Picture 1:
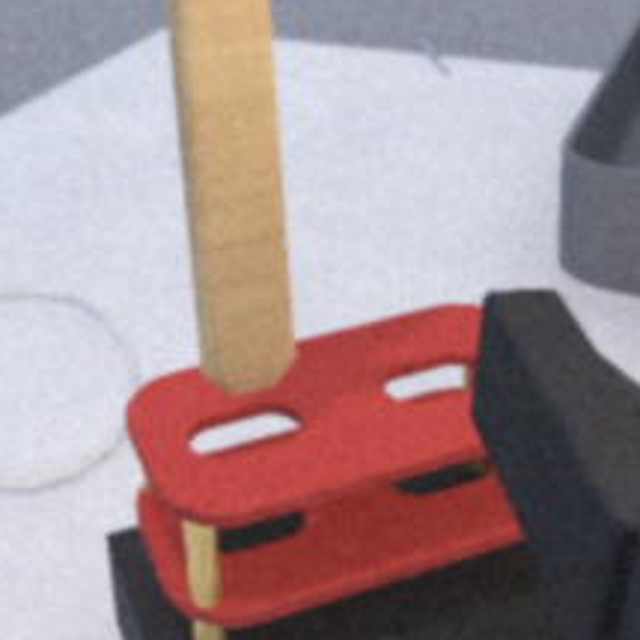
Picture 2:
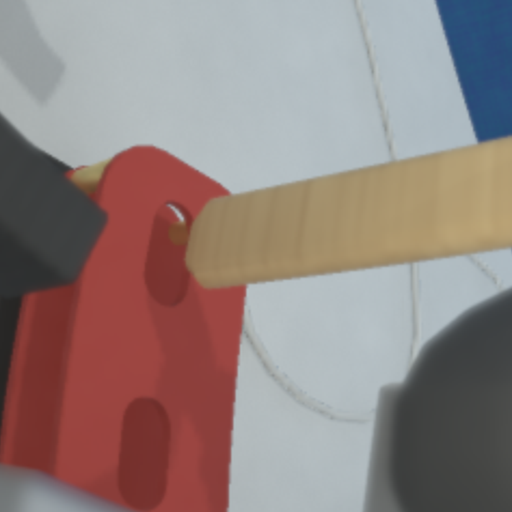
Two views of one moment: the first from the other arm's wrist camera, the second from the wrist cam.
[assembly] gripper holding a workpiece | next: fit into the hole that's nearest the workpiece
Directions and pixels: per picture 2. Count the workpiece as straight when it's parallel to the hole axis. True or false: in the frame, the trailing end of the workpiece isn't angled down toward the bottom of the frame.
False
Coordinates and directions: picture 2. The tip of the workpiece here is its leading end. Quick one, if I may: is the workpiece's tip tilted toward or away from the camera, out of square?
Toward
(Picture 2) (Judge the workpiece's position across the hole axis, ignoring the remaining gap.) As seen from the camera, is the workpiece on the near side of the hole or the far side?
near
